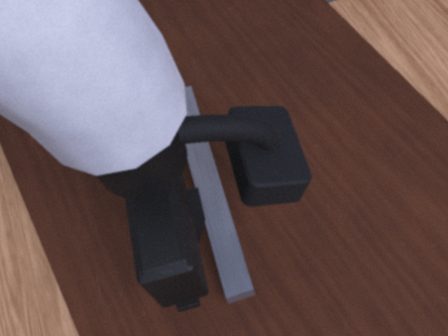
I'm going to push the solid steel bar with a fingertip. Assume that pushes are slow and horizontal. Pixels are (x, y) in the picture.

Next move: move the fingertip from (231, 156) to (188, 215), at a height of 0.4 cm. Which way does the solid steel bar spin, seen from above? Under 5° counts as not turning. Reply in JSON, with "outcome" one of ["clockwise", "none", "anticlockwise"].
{"outcome": "none"}
